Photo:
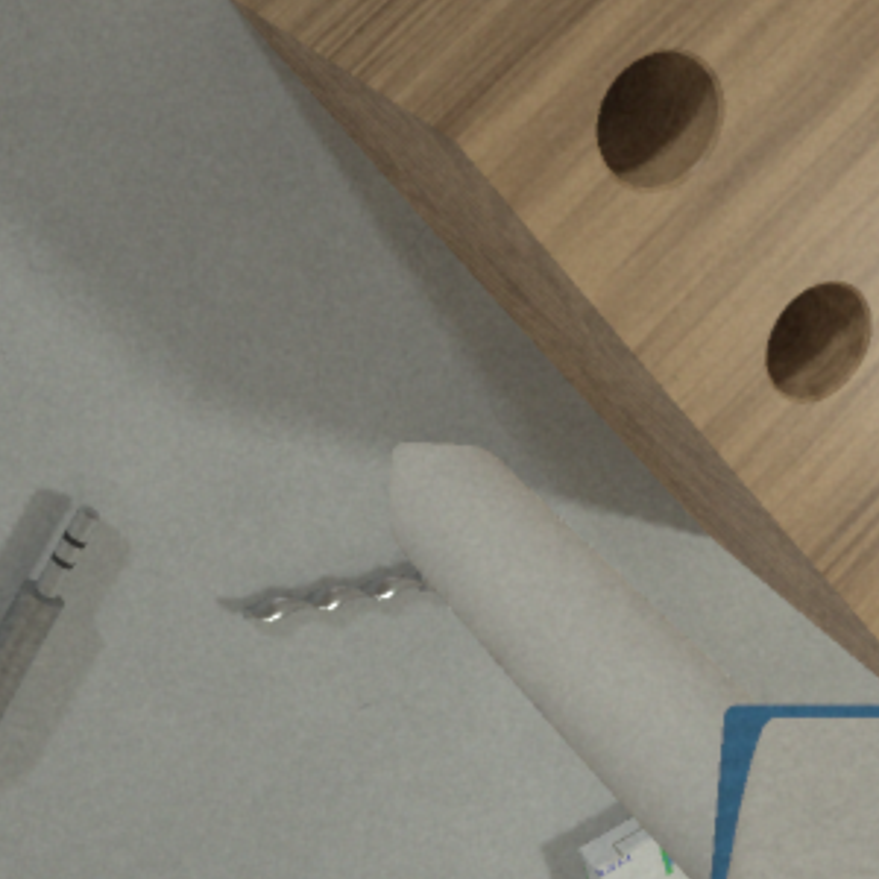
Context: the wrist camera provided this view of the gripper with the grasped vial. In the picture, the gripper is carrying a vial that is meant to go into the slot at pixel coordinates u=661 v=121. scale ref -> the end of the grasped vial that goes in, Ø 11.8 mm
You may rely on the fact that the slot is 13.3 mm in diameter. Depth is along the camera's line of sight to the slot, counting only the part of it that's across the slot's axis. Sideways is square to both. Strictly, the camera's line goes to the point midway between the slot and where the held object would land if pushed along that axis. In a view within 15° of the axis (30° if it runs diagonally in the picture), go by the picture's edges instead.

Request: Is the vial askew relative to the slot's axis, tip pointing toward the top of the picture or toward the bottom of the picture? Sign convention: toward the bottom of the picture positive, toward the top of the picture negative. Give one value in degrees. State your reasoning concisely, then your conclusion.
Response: Tip at (405, 456)
30 mm back along its center line: (554, 614)
If it were straight, that would be at (555, 616)
The difference has a component of 0.9 px toward the top of the picture
At about 12.5 px/mm, that's 0.9 / 12.5 = 0.1 mm
Its rear end leans asin(0.1 / 30) = 0° that way
Answer: 0
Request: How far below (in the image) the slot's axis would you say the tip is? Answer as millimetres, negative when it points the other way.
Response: 39.2
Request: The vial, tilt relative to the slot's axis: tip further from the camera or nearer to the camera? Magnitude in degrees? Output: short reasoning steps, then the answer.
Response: If it were straight, the vial would be seen about 35° from end-on
It's seen about 35° from end-on
Its rear end leans 35 - 35 = 0°
Answer: 0°
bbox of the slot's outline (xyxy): [599, 53, 720, 188]
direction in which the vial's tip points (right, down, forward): [-0.59, -0.41, 0.69]
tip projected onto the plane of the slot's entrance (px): (404, 455)
